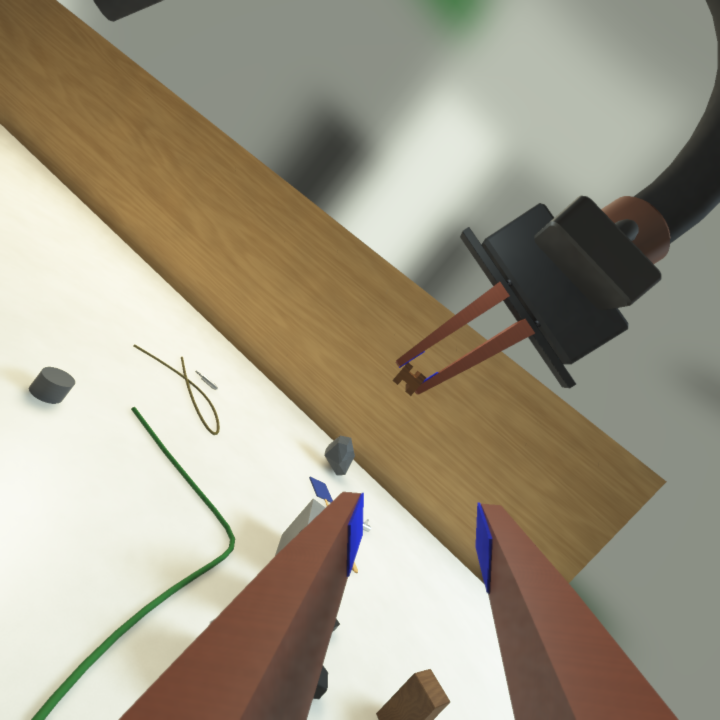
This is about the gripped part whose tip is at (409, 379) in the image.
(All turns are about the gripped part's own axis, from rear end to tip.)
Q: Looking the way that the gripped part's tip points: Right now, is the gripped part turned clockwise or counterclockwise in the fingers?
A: clockwise
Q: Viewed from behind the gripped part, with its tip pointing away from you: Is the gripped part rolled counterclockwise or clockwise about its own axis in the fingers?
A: clockwise
